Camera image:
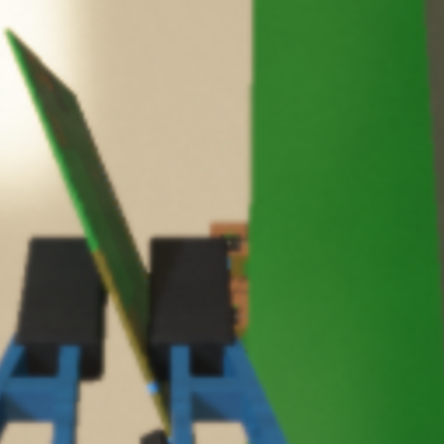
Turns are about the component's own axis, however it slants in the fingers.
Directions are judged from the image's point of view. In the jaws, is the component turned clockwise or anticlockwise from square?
anticlockwise
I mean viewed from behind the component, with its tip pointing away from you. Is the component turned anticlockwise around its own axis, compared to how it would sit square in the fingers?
yes
